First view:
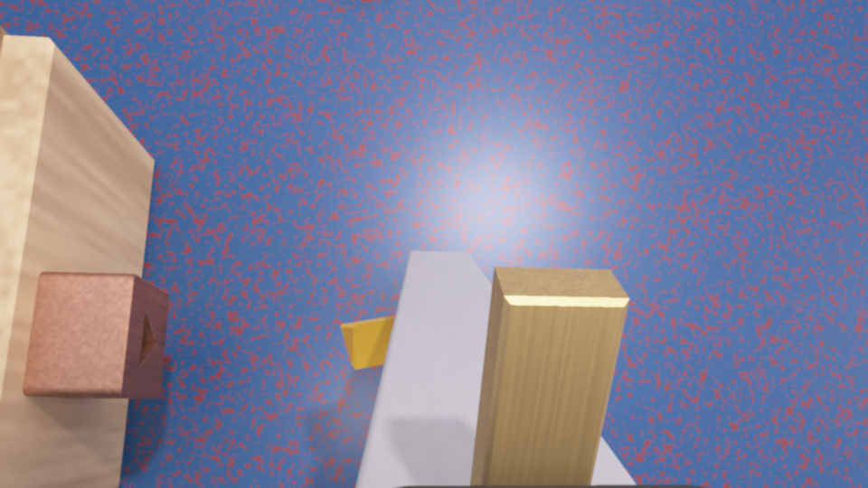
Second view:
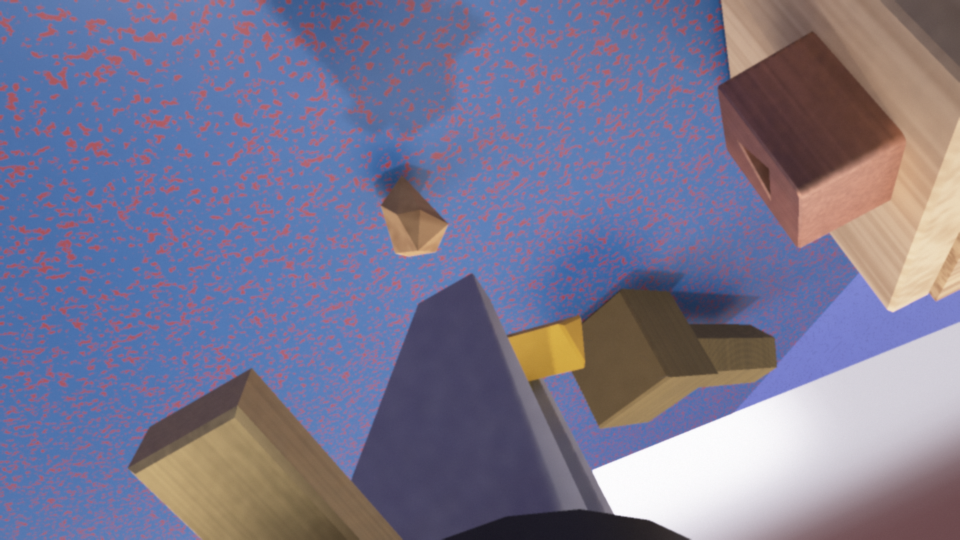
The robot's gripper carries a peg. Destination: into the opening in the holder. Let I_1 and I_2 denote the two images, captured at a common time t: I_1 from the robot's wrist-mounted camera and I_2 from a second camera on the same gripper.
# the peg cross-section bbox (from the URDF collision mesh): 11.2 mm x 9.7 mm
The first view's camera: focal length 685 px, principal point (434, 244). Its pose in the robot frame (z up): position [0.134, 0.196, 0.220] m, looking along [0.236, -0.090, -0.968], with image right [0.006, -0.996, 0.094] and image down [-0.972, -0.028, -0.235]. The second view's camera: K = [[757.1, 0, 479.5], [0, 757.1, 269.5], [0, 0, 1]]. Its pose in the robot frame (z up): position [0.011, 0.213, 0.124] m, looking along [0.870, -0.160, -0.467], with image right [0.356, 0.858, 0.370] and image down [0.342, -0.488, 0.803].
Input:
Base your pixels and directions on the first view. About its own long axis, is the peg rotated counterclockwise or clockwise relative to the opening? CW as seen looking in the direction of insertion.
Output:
Counterclockwise
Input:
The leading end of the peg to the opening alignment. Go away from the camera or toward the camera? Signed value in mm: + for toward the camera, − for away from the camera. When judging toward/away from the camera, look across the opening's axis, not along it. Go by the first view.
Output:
-11.9
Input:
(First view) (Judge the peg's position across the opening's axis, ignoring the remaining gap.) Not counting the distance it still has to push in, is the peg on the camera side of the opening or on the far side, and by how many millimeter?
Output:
On the camera side, 11.9 mm.
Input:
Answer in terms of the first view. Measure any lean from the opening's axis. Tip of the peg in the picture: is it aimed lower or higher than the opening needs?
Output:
lower
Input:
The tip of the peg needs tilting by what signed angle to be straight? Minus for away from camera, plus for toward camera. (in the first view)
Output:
-19°
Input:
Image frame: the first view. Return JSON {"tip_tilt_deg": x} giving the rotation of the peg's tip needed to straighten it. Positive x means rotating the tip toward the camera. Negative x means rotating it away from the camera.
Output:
{"tip_tilt_deg": -19}
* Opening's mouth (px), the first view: (148, 339)
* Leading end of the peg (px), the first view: (348, 339)
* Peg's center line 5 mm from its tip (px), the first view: (370, 336)
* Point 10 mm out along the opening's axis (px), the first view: (193, 340)
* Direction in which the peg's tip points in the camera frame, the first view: [-0.90, 0.10, -0.43]
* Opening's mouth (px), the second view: (758, 170)
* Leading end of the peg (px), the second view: (576, 334)
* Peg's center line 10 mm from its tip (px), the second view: (531, 346)
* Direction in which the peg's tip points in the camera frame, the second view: [0.84, -0.28, -0.47]
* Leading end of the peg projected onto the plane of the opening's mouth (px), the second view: (794, 217)
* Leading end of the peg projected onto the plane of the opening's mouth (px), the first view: (129, 336)
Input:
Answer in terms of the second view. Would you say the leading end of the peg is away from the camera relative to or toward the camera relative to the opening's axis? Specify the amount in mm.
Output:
5.0 mm toward
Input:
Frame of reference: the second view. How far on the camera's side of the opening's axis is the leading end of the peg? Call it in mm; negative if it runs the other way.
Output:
+5.0
